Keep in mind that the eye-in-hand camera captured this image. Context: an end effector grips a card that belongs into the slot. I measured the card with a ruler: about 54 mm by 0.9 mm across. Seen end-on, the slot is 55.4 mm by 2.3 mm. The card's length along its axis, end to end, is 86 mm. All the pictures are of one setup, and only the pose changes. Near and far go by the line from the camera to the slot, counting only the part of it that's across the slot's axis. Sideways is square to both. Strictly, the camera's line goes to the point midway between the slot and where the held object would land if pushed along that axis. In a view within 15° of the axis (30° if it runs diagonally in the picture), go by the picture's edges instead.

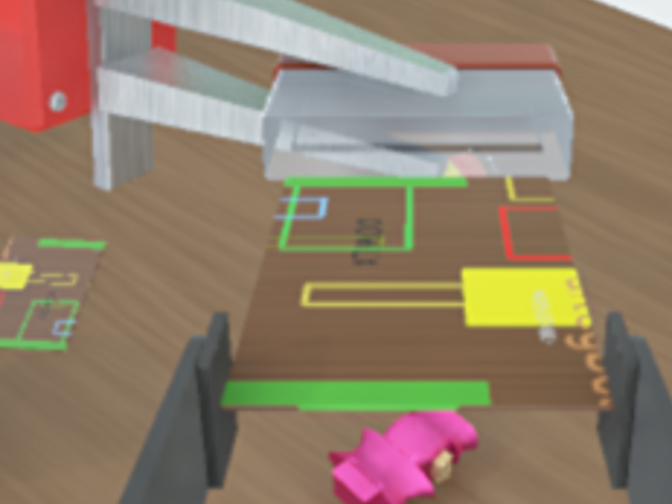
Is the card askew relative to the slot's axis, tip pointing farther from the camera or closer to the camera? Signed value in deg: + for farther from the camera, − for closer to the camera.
0.0
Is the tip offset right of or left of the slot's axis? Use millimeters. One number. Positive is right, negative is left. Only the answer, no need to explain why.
0.0
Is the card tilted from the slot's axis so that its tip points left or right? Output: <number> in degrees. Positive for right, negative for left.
0.0

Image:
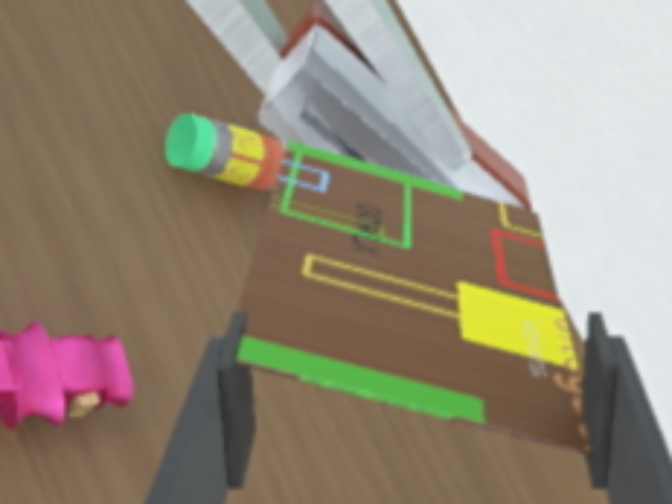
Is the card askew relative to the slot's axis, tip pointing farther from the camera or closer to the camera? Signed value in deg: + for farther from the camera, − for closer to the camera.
0.0
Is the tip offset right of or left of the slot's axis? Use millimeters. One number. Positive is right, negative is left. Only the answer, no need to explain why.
2.3
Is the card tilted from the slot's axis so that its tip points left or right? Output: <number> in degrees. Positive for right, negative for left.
0.0

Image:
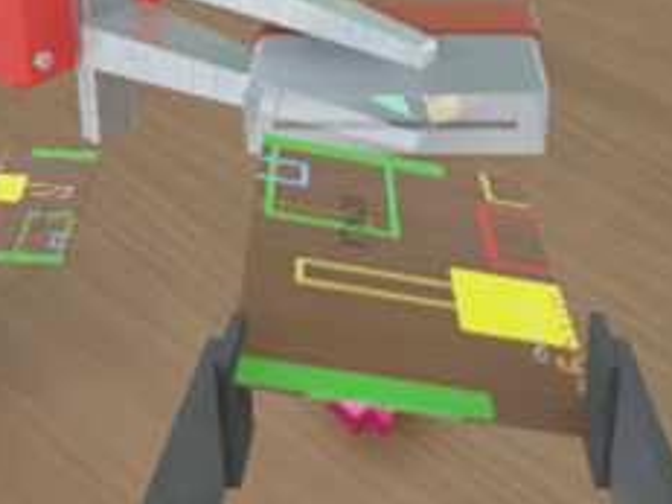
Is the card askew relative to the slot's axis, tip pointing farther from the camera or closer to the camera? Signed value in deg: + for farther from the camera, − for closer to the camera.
3.6
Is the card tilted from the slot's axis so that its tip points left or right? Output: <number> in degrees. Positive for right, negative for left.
-3.6

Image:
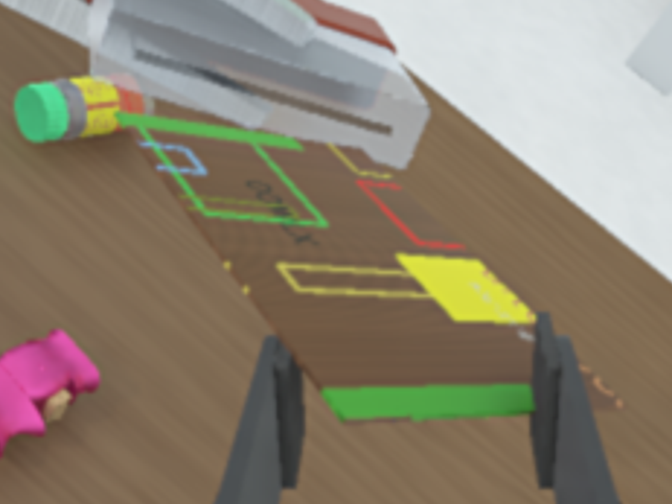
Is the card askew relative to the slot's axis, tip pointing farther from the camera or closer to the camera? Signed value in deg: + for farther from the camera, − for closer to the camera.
-10.1
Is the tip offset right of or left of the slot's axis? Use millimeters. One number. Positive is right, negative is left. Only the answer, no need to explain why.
-6.6
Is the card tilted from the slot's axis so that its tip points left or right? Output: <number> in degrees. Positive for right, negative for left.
-14.3

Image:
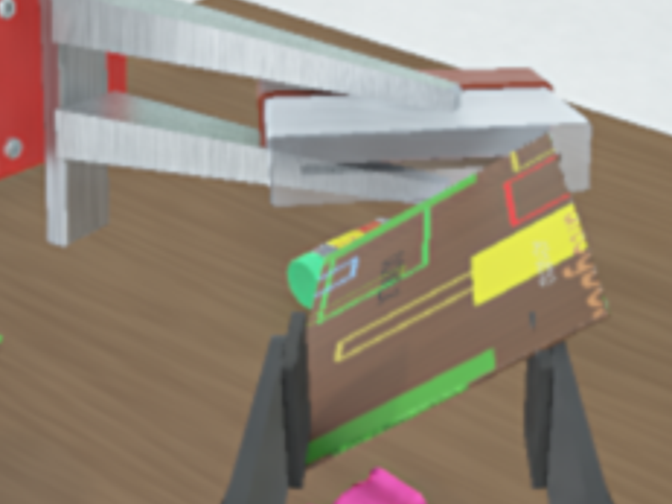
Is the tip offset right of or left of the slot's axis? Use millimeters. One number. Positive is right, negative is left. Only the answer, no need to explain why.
-3.1
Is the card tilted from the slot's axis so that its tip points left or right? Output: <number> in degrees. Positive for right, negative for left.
9.1

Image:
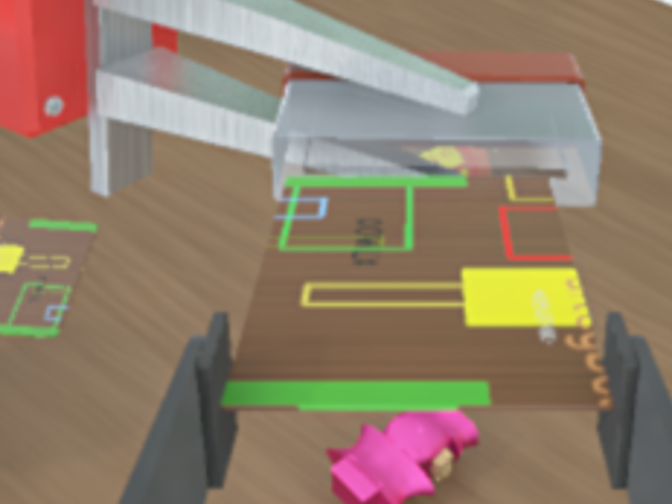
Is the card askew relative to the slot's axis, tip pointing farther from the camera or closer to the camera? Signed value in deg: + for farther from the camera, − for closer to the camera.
2.0
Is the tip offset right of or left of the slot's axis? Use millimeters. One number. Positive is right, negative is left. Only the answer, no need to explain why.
-3.9
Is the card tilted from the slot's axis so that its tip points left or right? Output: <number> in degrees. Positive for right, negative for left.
0.1

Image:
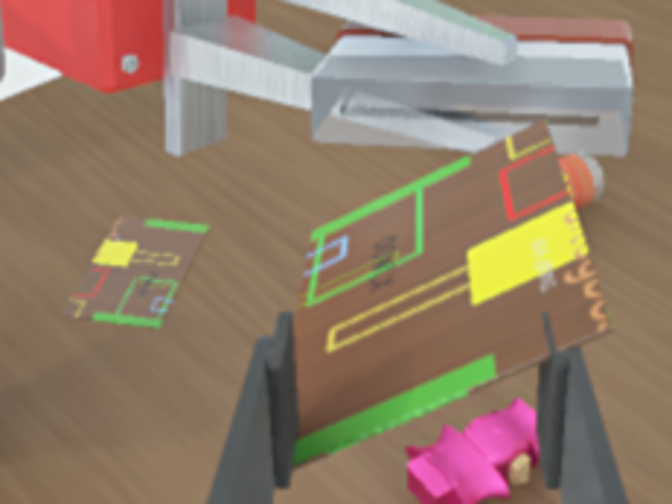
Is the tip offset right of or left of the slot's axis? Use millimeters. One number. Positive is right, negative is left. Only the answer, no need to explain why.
-4.0
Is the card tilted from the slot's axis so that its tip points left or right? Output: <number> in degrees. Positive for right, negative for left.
-7.5

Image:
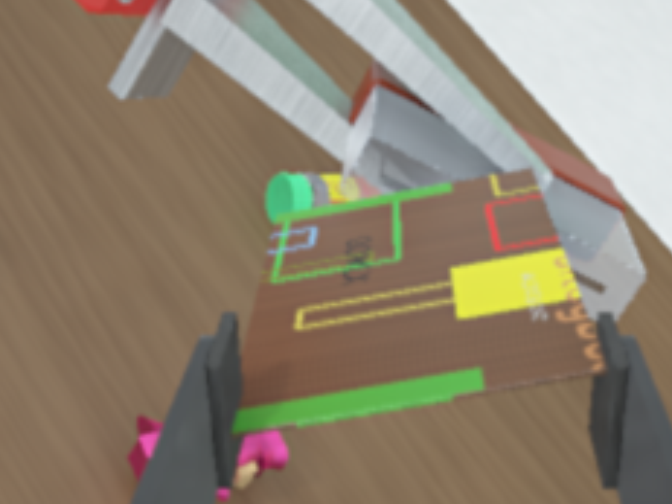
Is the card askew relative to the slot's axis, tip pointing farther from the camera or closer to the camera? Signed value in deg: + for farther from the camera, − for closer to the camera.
2.4
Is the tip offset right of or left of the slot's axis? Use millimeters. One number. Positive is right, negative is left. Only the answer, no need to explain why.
-18.8
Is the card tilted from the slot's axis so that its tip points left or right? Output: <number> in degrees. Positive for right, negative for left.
-1.6
